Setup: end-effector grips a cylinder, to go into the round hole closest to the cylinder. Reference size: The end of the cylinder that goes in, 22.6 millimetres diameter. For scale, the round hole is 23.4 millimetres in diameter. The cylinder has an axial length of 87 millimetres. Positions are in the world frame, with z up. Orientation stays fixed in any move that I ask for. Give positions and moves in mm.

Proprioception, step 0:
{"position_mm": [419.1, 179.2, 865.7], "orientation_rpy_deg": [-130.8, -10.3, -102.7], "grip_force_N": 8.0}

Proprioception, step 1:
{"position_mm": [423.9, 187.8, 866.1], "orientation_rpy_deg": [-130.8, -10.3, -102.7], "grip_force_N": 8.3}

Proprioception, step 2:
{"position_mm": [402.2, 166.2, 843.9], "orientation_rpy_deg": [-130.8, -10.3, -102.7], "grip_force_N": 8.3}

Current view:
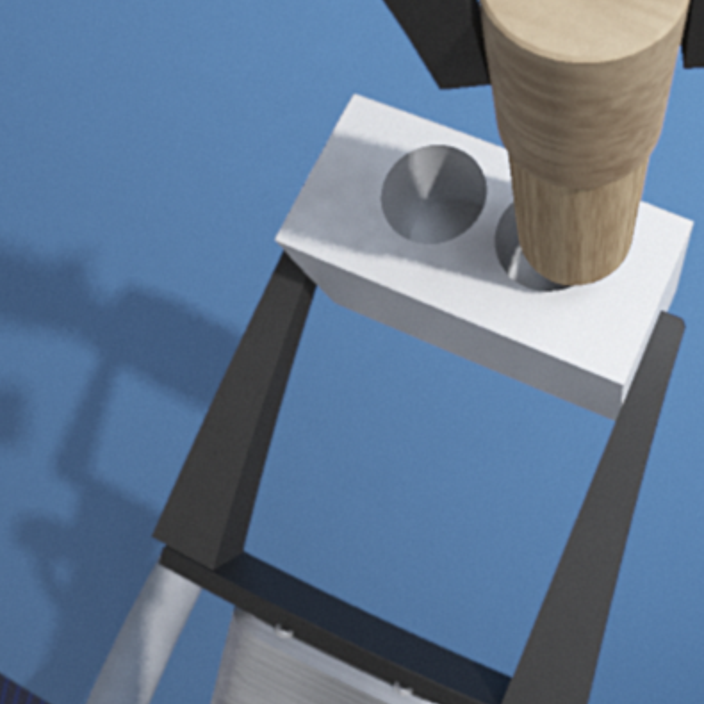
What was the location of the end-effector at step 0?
[419.1, 179.2, 865.7]
